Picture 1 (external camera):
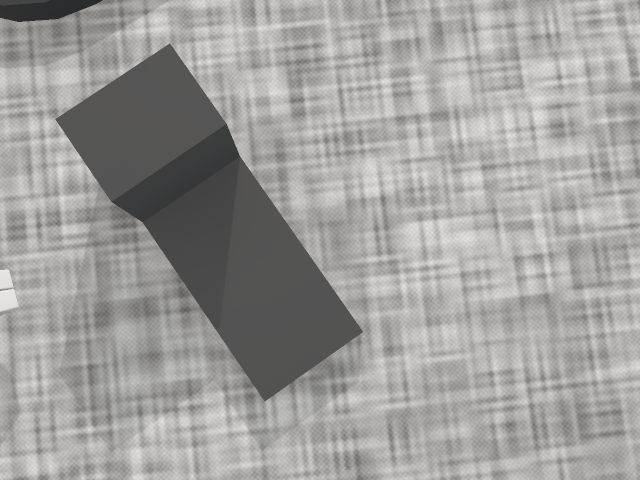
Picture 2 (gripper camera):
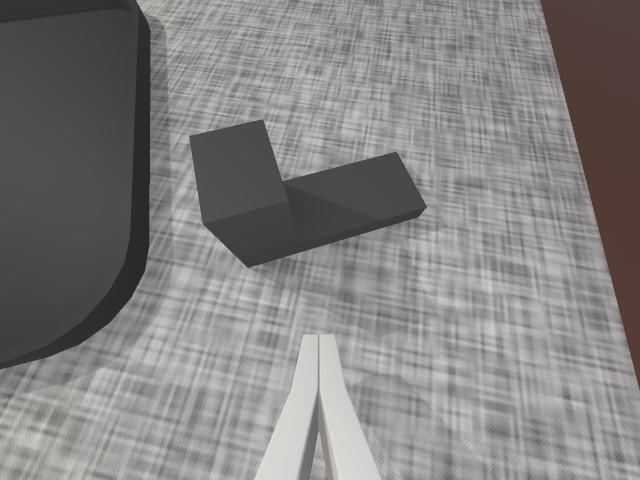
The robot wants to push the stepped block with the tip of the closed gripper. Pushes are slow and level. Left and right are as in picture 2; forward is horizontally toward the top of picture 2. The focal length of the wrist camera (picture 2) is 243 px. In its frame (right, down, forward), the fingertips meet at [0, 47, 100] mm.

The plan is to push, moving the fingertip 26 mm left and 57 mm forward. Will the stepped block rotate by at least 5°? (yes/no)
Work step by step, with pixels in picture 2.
The push goes from [319, 352] to [268, 227].
In picture 2, it goes mostly up.
The center of mass is at [293, 202].
The push's line passes left of the center of mass.
Pushing up, left of the center of mass, turns it clockwise.
Answer: yes

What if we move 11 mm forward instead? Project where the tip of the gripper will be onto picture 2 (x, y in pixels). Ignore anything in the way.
[319, 323]
